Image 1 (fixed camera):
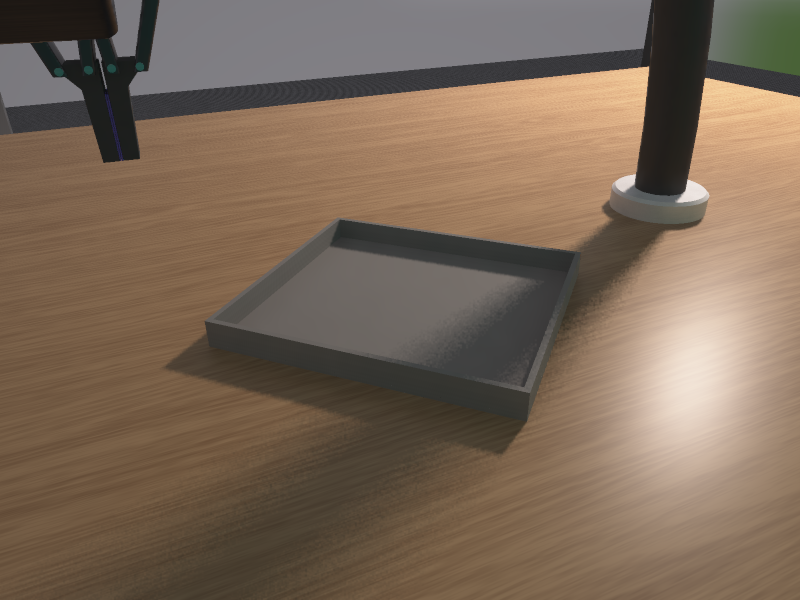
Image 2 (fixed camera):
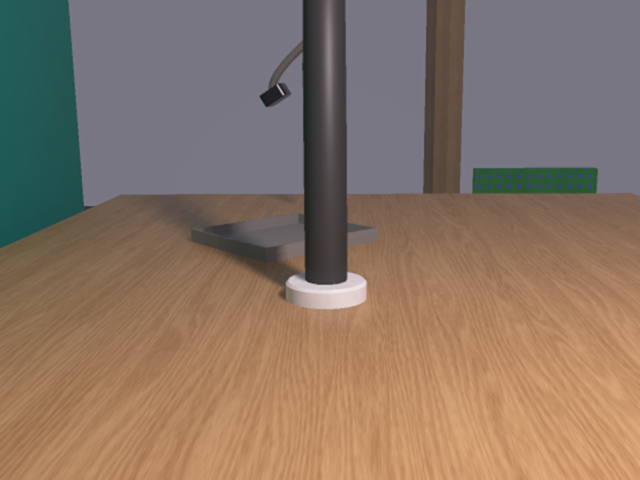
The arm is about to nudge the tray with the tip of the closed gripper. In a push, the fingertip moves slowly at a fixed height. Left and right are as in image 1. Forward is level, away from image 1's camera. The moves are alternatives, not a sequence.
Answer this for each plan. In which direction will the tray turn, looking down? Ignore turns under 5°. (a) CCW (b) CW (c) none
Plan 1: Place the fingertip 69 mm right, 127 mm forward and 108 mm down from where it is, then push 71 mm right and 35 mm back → b
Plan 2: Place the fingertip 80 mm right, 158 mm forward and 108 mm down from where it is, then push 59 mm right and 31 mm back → b
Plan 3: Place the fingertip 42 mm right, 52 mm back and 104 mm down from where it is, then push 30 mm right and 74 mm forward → b
